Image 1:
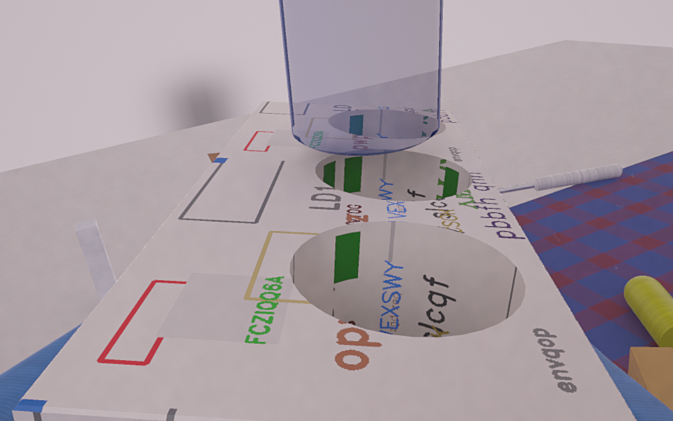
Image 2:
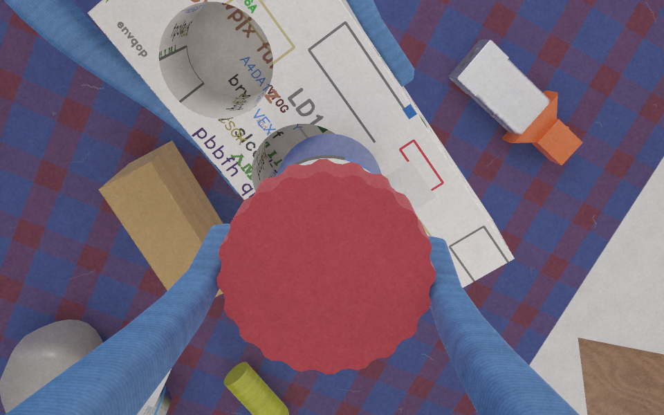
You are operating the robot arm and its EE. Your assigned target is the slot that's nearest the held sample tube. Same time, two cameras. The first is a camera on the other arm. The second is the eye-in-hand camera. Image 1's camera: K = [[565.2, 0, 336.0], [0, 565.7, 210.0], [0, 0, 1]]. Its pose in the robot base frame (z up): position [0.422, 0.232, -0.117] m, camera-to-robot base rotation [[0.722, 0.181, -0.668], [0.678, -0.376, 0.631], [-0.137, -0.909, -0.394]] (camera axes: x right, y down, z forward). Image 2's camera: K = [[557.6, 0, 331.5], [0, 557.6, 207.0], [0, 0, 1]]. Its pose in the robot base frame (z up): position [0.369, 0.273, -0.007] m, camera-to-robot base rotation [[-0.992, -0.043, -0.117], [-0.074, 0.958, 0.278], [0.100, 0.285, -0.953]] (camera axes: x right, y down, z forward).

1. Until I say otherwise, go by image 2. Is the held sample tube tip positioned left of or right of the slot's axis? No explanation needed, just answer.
right

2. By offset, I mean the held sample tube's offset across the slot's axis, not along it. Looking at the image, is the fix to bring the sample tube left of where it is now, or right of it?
The fix is to bring it left.
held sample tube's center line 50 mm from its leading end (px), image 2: (326, 256)
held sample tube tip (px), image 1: (365, 130)
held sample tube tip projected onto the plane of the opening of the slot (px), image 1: (363, 163)
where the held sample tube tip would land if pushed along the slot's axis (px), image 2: (330, 177)
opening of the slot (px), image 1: (393, 171)
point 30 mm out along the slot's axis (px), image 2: (294, 222)
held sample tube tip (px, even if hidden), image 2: (329, 185)
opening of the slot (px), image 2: (304, 175)

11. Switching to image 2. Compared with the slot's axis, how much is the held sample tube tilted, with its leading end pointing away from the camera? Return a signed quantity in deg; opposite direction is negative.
7
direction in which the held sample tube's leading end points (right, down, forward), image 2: [0.01, -0.28, 0.96]
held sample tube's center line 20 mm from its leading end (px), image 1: (361, 19)

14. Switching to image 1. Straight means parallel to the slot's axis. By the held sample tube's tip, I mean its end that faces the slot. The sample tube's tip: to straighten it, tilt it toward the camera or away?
Toward, by 5°.

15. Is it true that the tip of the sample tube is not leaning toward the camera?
Yes
